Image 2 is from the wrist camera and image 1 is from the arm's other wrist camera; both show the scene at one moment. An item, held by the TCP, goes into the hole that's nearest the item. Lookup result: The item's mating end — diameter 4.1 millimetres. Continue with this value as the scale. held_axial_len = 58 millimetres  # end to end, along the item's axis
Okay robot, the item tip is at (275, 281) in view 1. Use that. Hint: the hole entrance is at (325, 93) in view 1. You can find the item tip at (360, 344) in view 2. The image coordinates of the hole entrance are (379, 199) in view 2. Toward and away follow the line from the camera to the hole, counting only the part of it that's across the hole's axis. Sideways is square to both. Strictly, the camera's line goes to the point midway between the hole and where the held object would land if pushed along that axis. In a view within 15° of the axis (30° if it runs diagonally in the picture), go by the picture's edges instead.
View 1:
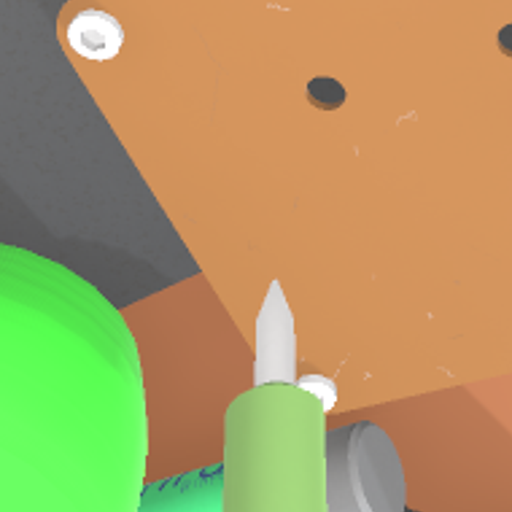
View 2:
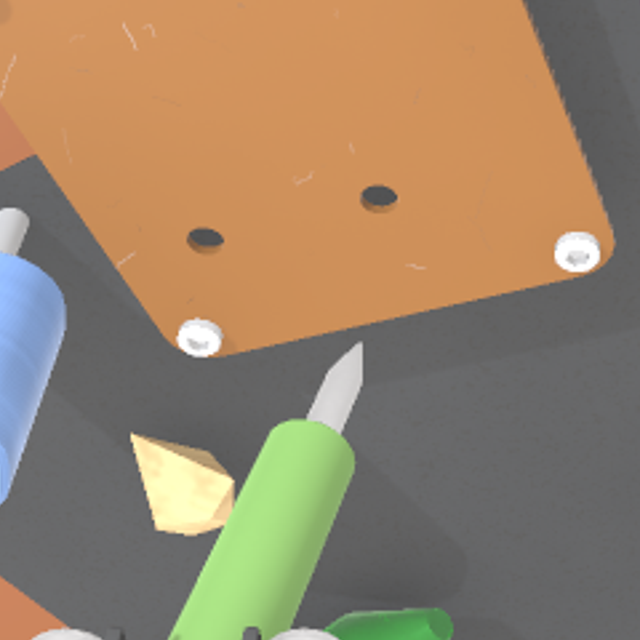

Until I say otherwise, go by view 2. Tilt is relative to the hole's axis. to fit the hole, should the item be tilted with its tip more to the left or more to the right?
left
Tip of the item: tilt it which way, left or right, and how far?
11° to the left
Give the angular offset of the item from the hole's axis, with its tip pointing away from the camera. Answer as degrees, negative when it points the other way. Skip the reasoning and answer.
+6
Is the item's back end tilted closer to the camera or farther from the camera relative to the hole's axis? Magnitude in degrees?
6° closer
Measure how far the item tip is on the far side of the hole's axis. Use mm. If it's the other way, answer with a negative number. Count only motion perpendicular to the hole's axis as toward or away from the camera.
-5.0
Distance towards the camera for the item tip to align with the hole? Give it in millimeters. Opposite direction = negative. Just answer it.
-5.0
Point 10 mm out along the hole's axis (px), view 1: (311, 138)
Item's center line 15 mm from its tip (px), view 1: (275, 387)
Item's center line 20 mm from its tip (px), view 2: (306, 464)
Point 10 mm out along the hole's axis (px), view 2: (372, 250)
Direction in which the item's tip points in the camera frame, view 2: [0.18, -0.50, 0.85]
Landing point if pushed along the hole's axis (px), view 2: (383, 172)
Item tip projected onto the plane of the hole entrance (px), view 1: (323, 124)
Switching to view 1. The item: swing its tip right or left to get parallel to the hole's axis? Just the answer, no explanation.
Right
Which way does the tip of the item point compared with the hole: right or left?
Left
